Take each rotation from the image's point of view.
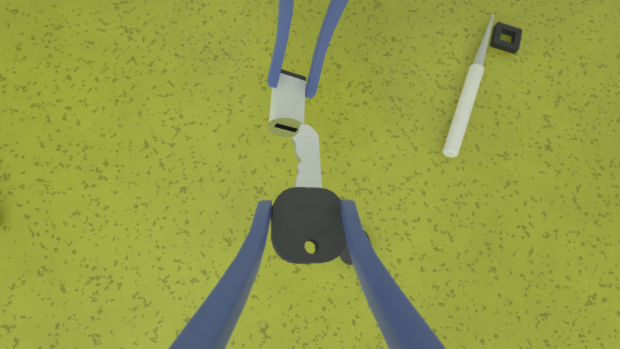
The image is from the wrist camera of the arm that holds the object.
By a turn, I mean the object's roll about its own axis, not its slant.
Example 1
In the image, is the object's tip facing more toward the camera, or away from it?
away
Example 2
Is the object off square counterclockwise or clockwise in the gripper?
clockwise
